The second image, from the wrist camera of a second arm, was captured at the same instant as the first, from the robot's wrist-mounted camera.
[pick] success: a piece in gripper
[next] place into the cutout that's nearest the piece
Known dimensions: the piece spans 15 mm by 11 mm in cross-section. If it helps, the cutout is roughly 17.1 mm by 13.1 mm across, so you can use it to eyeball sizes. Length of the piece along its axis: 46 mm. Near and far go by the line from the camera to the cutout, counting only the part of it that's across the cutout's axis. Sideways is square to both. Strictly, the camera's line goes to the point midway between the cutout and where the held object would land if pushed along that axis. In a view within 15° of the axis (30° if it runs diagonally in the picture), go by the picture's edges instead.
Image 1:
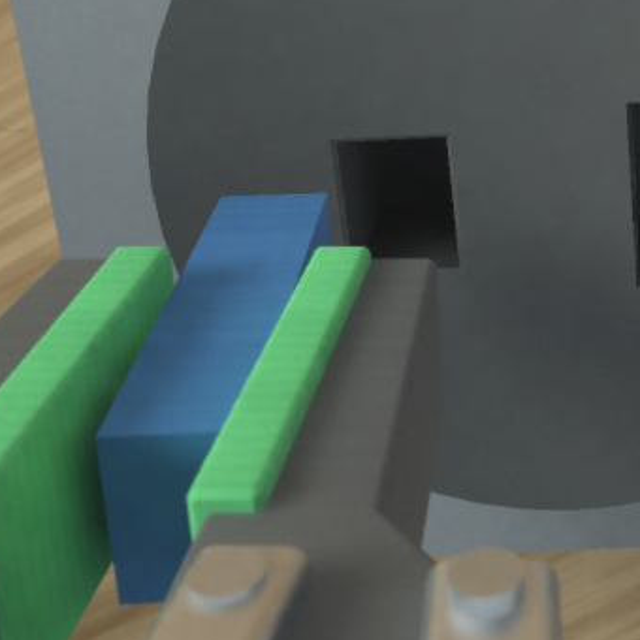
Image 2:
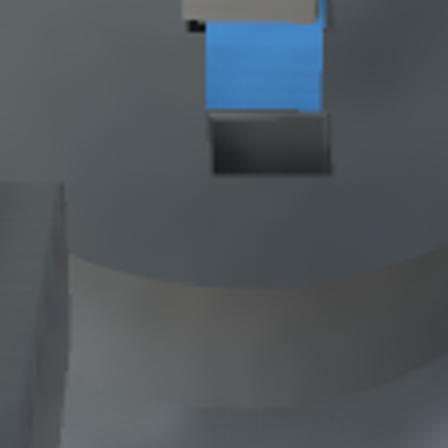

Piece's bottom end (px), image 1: [280, 259]
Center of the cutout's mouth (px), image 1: [398, 207]
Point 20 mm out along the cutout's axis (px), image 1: [366, 282]
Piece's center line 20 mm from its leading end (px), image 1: [245, 350]
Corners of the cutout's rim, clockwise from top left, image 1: [335, 143], [445, 138], [459, 269], [352, 274]
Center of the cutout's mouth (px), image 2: [271, 143]
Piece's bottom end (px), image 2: [262, 86]
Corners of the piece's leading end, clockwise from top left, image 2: [207, 63], [317, 65], [319, 110], [205, 108]
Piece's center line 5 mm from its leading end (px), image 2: [263, 54]
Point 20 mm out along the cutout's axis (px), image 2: [275, 32]
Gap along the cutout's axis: 17.8 mm
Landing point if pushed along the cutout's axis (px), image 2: [259, 186]
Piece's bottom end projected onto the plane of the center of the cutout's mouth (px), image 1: [317, 194]

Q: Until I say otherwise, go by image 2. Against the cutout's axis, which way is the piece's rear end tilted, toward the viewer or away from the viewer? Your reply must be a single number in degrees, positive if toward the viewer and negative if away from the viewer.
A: -5

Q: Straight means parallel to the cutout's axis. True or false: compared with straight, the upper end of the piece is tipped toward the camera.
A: False

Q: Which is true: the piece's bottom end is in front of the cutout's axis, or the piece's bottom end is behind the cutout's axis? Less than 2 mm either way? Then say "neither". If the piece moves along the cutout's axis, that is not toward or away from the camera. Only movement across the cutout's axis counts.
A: In front

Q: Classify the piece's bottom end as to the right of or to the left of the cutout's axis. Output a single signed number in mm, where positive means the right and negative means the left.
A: -1.5

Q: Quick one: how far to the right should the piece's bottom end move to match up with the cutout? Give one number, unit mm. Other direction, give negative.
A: +1.5
